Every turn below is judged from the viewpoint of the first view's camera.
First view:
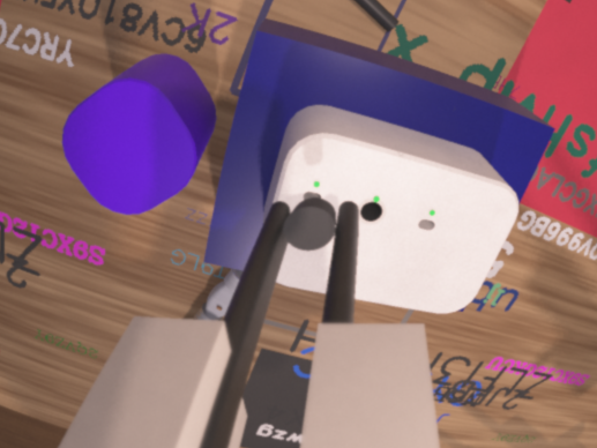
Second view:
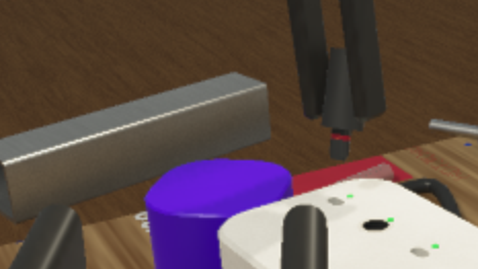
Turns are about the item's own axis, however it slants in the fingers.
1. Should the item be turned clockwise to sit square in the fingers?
yes
